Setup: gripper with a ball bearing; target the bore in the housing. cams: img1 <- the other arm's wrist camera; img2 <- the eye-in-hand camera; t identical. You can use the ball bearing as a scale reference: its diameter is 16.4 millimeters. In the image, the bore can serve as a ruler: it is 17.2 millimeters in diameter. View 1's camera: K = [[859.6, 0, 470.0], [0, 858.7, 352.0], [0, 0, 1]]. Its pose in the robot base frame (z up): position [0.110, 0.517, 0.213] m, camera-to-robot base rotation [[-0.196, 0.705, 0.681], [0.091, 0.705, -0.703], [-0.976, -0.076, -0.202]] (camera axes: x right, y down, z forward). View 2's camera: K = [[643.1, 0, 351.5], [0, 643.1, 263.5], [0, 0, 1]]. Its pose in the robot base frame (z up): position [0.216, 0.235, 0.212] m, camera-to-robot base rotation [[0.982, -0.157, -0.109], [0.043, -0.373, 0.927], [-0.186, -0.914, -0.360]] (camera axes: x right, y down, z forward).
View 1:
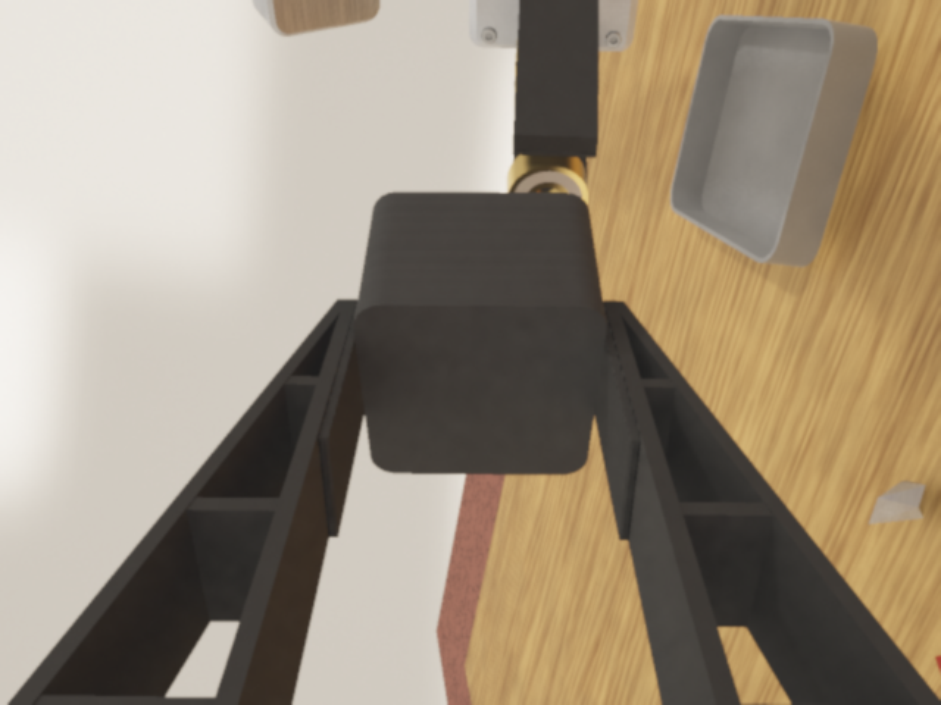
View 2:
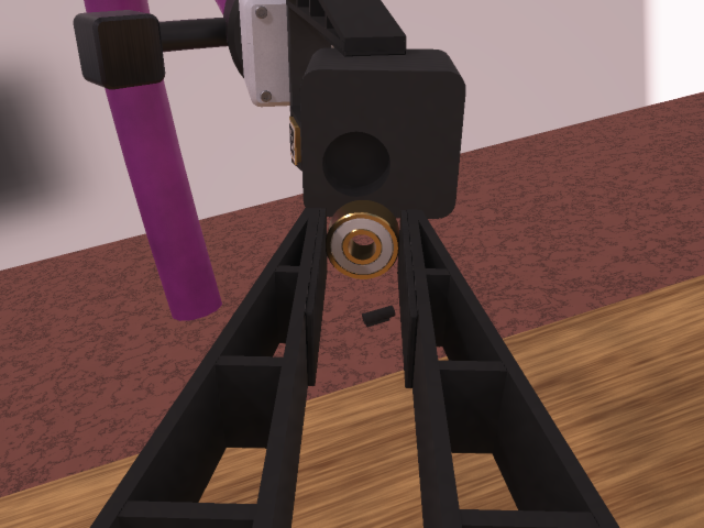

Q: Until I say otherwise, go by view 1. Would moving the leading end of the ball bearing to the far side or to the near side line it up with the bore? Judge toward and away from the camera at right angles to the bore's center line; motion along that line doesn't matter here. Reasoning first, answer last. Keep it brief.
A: View 1: leading end at (547, 200), bore at (505, 256)
View 2: leading end at (363, 233), bore at (356, 164)
Let g be the gap along the axis, d the offset away from view 1's camera, and s the offset to the right in view 1
s ≈ 8.7 mm
In view 1 it looks 10.9 mm out along the axis: 0.61 g - 0.79 d + 0.04 s = 10.9
In view 2 it looks 2.5 mm across the axis (right is positive): 1.0 d - 0.06 s = 2.5
Solving: g = 21.2 mm, d = 3.0 mm
=> near side
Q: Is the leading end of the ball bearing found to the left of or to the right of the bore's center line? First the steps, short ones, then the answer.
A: Leading end at (547, 200), bore at (505, 256)
Gap along the axis ≈ 21.3 mm
Pushed straight in, it lands at (553, 266)
Its miss has a component of 47.7 px right
Scale that way ≈ 5.49 px/mm
Offset = 47.7 / 5.49 = 8.7 mm
=> right
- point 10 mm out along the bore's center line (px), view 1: (504, 223)
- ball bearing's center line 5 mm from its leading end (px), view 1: (546, 185)
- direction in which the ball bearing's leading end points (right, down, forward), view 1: [-0.02, 0.73, -0.68]
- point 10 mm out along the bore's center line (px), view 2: (355, 178)
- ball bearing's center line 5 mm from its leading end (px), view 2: (362, 242)
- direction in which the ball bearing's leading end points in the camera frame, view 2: [0.08, -0.47, 0.88]
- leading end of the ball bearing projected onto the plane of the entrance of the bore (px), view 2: (364, 198)
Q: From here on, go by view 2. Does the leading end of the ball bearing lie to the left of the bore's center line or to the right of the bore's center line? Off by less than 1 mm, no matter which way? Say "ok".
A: right
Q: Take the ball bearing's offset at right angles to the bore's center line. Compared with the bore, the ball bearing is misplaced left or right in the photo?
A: Right
